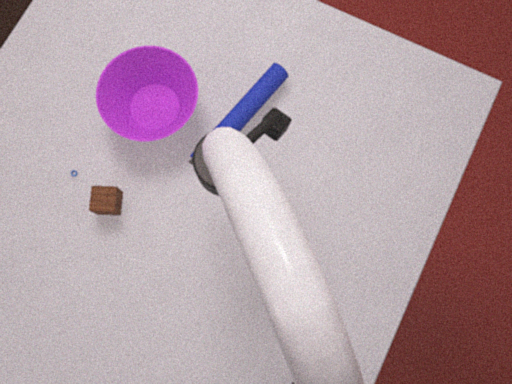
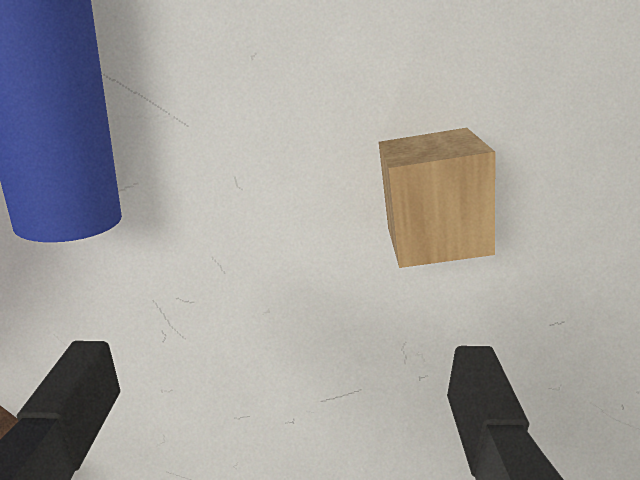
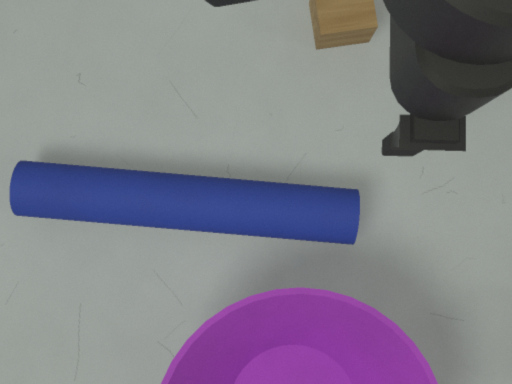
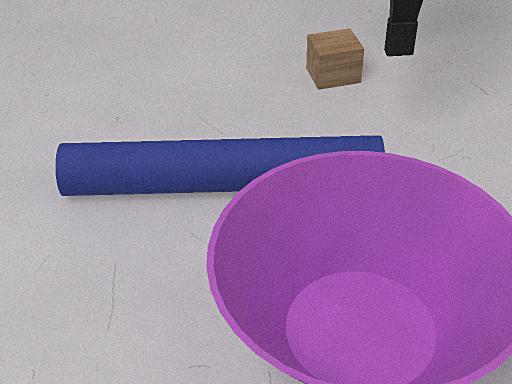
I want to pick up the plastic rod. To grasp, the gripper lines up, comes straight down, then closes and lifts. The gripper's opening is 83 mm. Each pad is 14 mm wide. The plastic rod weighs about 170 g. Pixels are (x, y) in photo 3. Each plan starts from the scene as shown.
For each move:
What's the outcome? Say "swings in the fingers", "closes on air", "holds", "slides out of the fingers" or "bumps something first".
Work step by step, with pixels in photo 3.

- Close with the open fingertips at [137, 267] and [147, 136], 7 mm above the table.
Way in: clear.
The fingers overlap it by 27 mm from their tips.
Width at the pads: 33 mm
Once gripped, the pads press on it head-on.
Weight: about 170 g
Center of mass: [187, 202], 29 mm horizontally from the middle of where it's gripped
The pads can hold that.
Answer: holds

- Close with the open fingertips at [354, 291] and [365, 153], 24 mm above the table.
Way in: a finger hits the bowl at [349, 301].
Answer: bumps something first

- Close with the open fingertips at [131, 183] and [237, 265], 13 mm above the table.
Way in: a finger hits the plastic rod at [115, 189].
Answer: bumps something first
